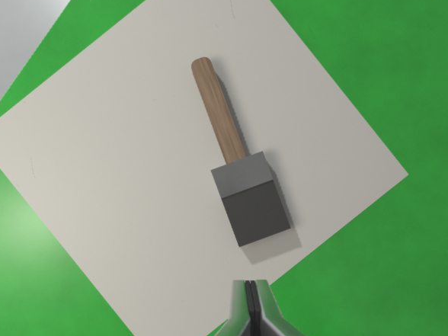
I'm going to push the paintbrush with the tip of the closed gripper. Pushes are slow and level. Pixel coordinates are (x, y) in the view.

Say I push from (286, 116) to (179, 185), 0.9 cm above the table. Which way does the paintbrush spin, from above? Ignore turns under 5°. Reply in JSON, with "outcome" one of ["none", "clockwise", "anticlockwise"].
{"outcome": "anticlockwise"}

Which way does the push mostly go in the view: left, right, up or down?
left
